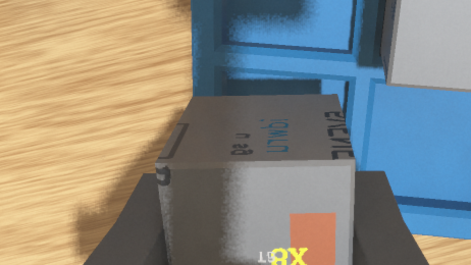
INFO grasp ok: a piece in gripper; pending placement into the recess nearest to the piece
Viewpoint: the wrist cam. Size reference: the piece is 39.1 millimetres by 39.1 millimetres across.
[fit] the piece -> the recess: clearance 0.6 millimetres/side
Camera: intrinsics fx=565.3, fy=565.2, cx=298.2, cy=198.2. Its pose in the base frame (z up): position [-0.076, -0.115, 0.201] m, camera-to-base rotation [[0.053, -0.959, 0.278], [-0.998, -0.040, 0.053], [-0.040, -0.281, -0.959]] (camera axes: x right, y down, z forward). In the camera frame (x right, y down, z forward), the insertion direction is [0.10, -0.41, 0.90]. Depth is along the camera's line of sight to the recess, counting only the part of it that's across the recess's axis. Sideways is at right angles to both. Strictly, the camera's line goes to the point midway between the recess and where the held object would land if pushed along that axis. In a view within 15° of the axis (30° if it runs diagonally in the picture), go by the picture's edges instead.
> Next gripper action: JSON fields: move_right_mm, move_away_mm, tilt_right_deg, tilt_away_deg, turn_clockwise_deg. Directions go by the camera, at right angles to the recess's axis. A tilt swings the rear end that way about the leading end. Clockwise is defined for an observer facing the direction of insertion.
{"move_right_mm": 1.2, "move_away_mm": 0.9, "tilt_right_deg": -7, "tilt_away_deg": 1, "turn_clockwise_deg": 4}
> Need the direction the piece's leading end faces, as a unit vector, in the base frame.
[0.67, 0.08, -0.74]
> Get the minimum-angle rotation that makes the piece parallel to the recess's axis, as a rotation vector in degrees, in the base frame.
[-5, 1, -4]
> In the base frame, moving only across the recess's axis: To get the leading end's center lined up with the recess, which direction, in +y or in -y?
-y
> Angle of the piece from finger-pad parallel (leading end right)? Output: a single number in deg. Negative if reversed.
-1
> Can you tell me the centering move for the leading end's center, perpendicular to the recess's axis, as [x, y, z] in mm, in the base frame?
[-1.0, -0.8, -0.8]
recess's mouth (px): (281, 139)
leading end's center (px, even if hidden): (267, 161)
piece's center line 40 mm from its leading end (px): (261, 229)
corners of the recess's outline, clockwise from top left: (220, 72), (349, 82), (337, 201), (220, 190)
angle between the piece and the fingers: 12°
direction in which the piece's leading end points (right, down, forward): [-0.01, -0.44, 0.90]
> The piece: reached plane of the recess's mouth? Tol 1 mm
no
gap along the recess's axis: 23.6 mm
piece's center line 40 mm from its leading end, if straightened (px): (240, 224)
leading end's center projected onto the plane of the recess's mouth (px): (278, 135)
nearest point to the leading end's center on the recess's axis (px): (270, 165)
